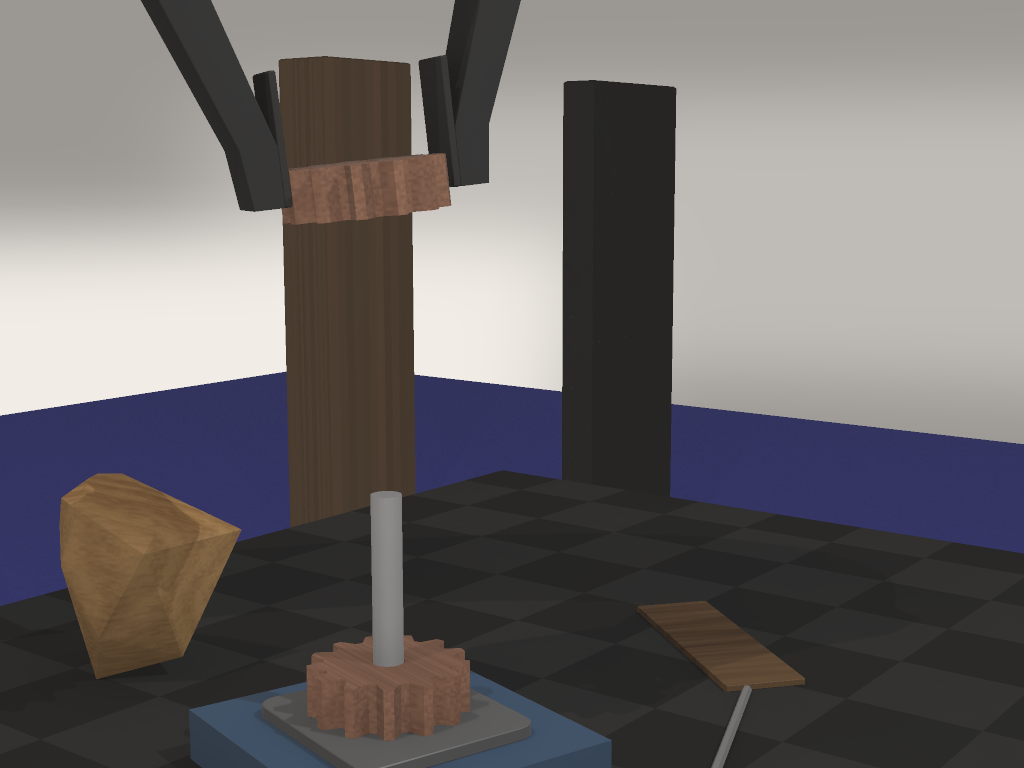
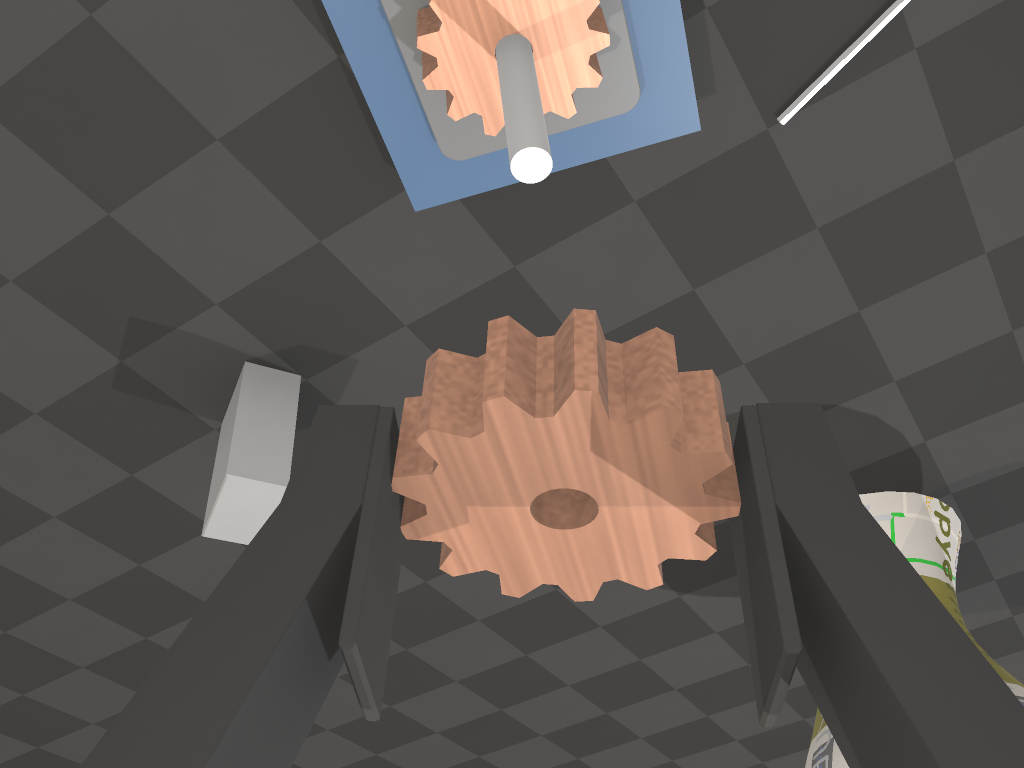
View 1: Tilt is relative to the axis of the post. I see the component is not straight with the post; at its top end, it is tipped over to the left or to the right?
It is tipped to the left.
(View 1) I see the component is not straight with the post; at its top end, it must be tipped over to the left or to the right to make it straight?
It must be tipped to the right.
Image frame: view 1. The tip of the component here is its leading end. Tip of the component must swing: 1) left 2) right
1
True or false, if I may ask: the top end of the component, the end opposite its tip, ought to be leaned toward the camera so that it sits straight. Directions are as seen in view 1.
False
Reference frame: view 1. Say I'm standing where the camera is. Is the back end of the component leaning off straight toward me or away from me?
Toward
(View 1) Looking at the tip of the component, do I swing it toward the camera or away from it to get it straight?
Toward
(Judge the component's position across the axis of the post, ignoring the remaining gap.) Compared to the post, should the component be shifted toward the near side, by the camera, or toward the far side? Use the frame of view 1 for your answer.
Toward the near side, 6 mm.
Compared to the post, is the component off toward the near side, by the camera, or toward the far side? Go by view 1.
Toward the far side, 6 mm.
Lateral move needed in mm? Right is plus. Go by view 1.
4 mm
